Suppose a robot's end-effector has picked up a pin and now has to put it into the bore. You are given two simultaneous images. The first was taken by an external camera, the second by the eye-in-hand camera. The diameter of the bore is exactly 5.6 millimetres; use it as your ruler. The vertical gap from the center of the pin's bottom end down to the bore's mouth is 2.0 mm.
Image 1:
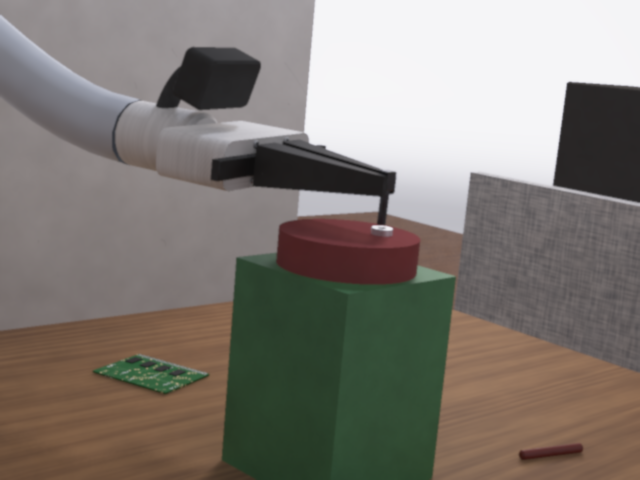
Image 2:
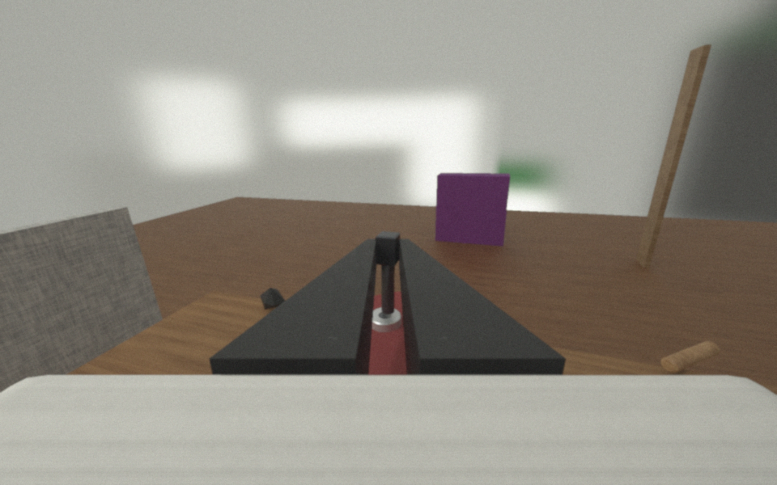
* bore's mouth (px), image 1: (382, 227)
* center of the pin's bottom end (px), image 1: (381, 224)
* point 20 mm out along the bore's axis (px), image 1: (385, 194)
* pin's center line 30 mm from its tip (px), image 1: (387, 174)
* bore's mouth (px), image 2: (385, 314)
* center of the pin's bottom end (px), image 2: (387, 311)
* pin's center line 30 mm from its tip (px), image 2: (388, 240)
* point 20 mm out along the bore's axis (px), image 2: (383, 270)
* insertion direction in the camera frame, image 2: [0.03, 0.94, 0.34]
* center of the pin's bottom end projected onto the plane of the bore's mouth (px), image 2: (388, 315)
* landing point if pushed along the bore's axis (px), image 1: (380, 228)

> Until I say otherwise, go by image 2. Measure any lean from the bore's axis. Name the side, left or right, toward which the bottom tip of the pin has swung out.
left

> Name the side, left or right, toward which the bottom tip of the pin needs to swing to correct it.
right

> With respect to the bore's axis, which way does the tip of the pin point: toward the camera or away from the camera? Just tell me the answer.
toward

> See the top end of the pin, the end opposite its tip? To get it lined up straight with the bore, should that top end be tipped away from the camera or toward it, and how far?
Toward the camera, 2 degrees.

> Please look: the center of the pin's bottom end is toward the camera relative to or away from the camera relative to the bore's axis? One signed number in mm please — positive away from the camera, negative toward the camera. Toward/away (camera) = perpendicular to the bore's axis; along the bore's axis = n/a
-0.3

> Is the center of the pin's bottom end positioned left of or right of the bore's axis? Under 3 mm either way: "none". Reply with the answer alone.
none
